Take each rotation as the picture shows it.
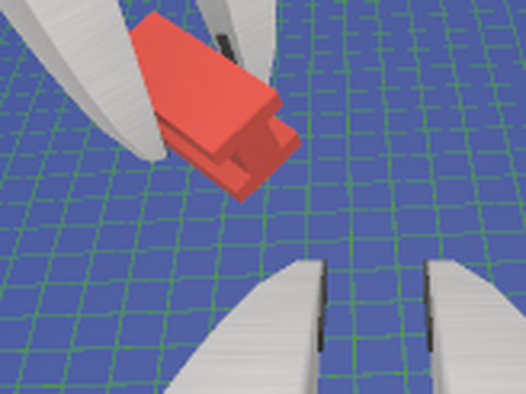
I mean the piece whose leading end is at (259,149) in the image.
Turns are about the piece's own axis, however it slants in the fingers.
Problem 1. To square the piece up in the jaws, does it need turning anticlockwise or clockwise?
Clockwise

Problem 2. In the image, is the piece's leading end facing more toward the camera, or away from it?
Toward
